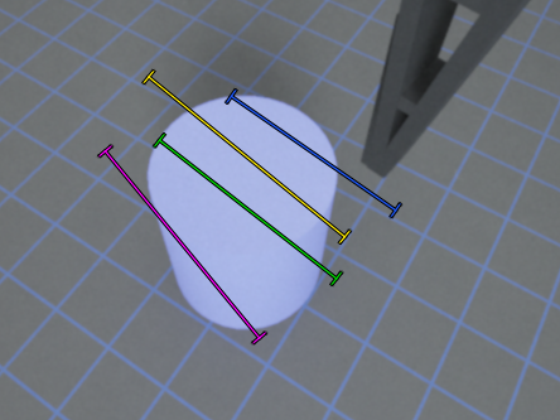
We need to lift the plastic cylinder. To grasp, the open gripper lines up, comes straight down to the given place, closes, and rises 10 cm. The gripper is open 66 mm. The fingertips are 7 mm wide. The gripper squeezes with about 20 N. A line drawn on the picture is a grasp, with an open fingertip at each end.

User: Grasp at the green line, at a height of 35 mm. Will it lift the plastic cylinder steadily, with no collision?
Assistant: Yes.
